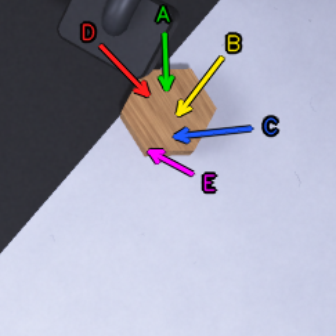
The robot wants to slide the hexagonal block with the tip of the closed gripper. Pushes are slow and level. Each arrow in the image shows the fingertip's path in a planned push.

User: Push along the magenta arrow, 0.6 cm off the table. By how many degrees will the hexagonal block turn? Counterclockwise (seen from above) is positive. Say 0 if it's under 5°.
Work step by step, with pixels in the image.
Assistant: The push goes from (191, 173) to (150, 151).
In the image, it goes mostly left.
The center of mass is at (167, 113).
The push's line passes below the center of mass.
Pushing left, below the center of mass, turns it clockwise.
Answer: -22
